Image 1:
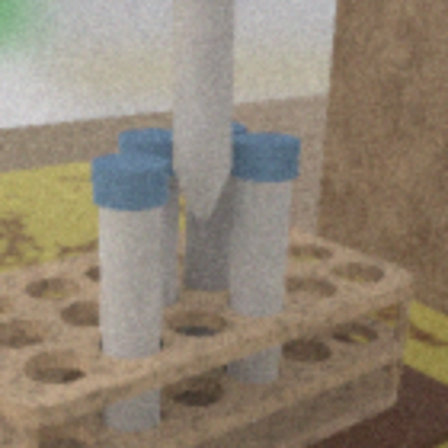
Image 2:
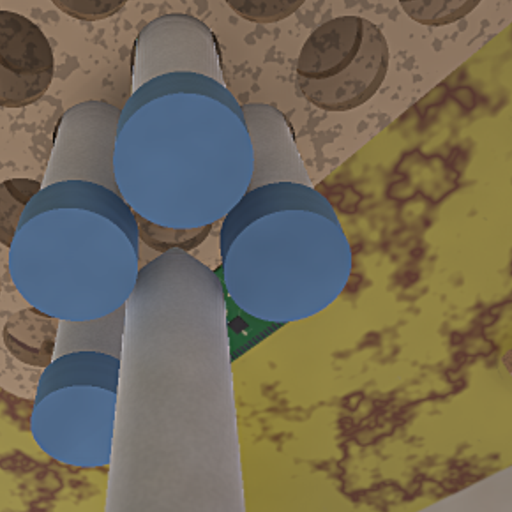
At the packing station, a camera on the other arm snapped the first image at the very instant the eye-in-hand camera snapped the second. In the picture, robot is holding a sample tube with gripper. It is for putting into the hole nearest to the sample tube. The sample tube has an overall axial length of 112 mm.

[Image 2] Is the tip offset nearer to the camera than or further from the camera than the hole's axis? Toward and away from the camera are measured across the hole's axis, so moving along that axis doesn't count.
Nearer
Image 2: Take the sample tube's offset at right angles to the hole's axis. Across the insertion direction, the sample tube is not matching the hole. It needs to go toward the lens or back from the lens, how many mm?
Back from the lens, 8.1 mm.
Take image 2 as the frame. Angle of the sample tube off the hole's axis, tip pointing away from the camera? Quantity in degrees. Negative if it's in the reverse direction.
0
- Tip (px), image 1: [201, 217]
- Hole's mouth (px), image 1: [197, 322]
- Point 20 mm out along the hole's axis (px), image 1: [198, 270]
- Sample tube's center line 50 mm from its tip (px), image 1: [203, 69]
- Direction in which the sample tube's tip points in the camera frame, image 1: [0.03, 0.94, 0.35]
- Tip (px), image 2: [175, 257]
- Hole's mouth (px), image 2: [173, 217]
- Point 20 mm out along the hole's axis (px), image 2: [174, 253]
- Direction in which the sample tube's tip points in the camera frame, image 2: [0.00, -0.61, 0.80]
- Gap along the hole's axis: 36.7 mm
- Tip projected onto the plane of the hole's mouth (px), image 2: [172, 189]
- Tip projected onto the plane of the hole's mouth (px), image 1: [199, 313]
